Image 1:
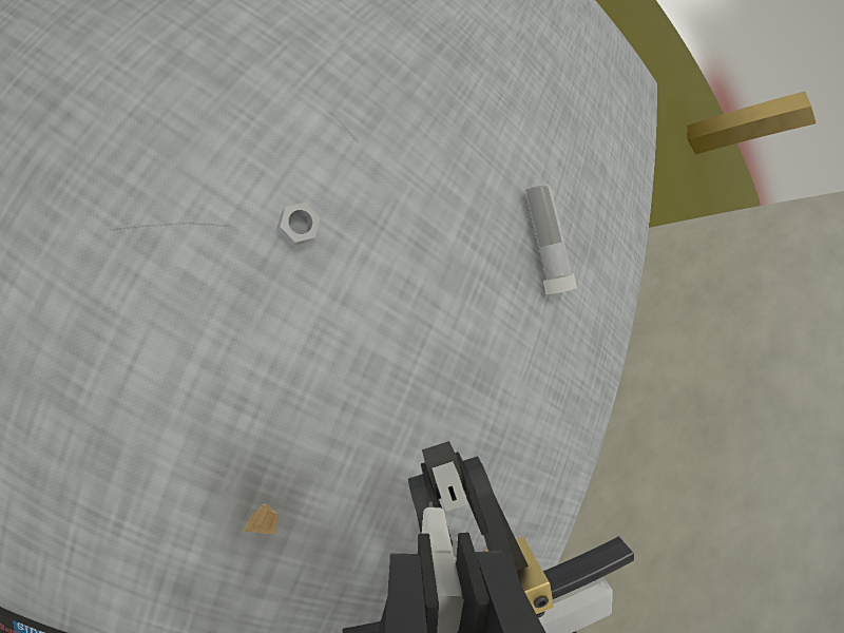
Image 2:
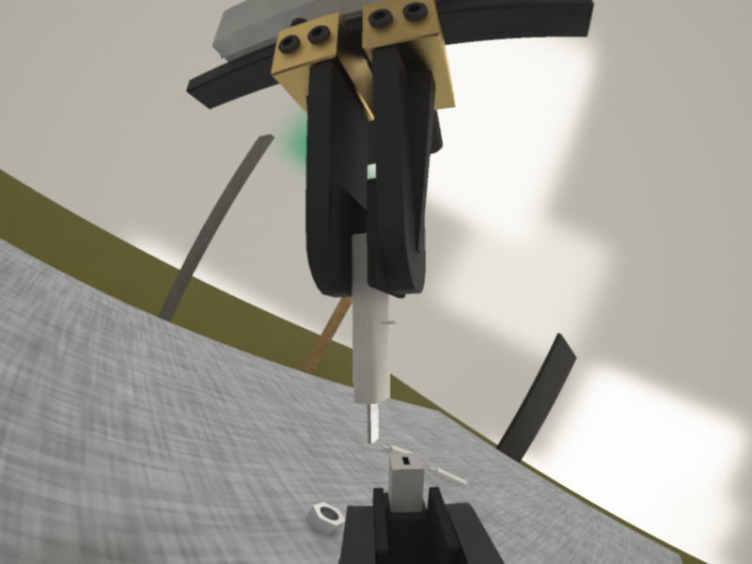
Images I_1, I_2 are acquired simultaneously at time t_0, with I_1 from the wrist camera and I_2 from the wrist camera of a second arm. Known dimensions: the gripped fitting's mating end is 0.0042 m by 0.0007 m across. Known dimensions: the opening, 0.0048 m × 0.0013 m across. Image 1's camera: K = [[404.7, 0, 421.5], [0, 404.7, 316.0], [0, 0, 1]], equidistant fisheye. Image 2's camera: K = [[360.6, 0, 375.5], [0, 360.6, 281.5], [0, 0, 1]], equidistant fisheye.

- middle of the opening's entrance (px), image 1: x=452, y=493
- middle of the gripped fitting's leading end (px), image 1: x=430, y=508
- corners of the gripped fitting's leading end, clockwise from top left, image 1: x=429, y=501, x=432, y=501, x=430, y=515, x=427, y=515
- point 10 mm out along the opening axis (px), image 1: x=458, y=510
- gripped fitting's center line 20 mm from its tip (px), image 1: x=436, y=550
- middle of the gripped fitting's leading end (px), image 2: x=373, y=441
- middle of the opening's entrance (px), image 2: x=405, y=460
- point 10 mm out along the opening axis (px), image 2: x=407, y=415
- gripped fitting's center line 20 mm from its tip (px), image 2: x=371, y=344
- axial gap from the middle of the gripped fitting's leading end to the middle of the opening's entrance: 4.4 mm
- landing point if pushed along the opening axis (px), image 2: x=372, y=460
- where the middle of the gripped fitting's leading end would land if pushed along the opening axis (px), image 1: x=428, y=500

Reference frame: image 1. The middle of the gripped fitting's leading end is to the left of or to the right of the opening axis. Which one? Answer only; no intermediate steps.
left

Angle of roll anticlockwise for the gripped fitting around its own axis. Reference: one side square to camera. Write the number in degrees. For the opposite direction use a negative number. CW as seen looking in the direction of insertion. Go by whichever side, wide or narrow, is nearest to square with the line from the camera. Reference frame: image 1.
-12

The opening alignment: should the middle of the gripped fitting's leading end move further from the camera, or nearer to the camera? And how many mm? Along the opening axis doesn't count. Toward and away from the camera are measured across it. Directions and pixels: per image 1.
0.1 mm nearer

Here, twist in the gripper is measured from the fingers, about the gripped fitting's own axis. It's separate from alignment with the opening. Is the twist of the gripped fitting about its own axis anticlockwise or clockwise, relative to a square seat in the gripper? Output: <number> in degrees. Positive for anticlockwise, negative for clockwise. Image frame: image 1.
-3

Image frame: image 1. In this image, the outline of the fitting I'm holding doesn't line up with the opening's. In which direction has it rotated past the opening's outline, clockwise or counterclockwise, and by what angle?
Clockwise, 21°.

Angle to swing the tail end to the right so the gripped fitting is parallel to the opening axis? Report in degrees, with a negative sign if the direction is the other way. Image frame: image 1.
+2

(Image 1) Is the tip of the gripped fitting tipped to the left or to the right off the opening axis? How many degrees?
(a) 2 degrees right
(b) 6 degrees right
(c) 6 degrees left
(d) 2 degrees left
a

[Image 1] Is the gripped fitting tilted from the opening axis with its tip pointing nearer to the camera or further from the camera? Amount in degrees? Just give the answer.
1 degree further
